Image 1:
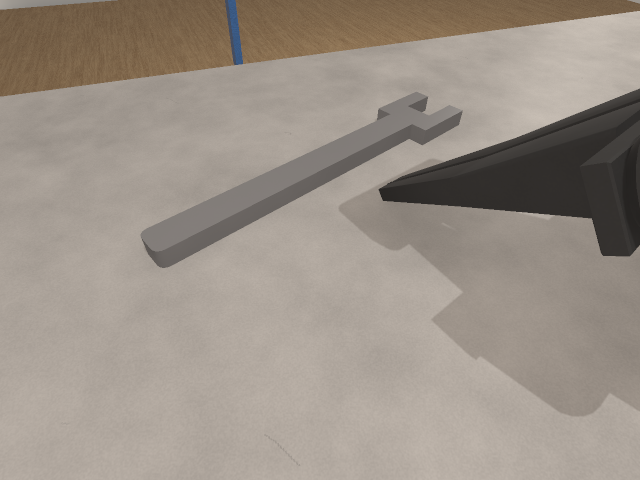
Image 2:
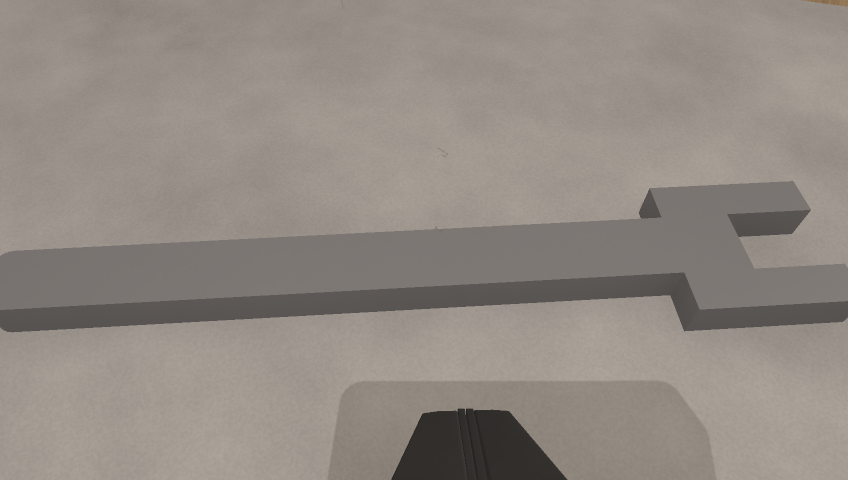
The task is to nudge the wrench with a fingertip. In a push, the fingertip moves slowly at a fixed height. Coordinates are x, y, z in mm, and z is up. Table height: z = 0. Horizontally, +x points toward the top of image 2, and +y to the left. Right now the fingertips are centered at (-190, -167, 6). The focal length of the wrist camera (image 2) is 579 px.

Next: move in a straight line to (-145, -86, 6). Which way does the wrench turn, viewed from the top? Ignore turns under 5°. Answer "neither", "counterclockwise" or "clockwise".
clockwise

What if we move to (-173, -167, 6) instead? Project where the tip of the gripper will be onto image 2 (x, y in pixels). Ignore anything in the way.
(462, 351)

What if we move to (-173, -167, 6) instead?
(462, 350)

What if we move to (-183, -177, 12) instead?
(507, 377)

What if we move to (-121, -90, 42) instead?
(148, 92)
